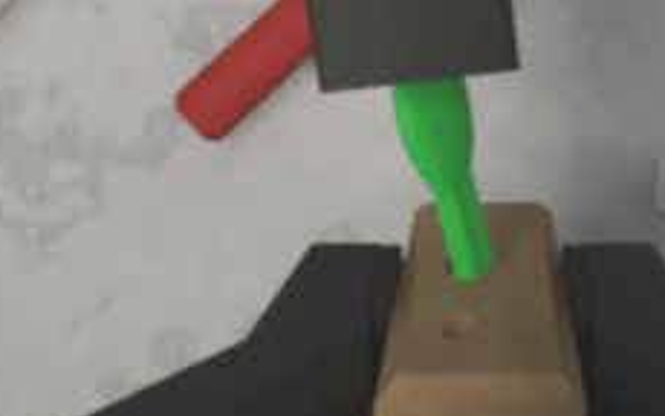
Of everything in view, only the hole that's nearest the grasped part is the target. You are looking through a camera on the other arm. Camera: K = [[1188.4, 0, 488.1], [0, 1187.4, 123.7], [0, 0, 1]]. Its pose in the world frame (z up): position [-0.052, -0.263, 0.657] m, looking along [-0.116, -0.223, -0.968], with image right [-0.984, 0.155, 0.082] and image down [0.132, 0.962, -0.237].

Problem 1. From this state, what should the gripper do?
Tilt the grasped part's tail end 14° to the right, pivoting on its tip. Turn it 27° anticlockwise, as seen from its tail end. Shift the grasped part 2 mm to the left and 4 mm away from the viewer. Then push it straight in.
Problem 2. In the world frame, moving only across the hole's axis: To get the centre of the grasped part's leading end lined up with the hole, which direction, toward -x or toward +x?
+x
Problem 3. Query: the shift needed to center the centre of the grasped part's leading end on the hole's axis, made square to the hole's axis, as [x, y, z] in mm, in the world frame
[1.0, -2.1, -3.9]
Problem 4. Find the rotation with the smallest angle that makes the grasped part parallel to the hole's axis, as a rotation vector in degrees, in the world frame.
[-2, -6, -12]
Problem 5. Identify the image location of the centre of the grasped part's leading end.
(475, 270)
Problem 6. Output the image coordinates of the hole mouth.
(461, 264)
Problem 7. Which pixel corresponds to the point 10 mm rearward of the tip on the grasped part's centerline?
(453, 181)
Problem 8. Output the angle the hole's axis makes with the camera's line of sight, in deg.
70
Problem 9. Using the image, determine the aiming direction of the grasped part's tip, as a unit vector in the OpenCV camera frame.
[0.23, 0.95, 0.22]
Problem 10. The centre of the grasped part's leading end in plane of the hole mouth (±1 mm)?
yes
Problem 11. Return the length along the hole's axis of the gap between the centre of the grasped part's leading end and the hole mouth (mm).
1
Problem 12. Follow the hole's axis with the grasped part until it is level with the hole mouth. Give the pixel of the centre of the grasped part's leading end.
(475, 277)
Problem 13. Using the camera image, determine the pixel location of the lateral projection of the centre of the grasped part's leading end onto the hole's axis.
(461, 257)
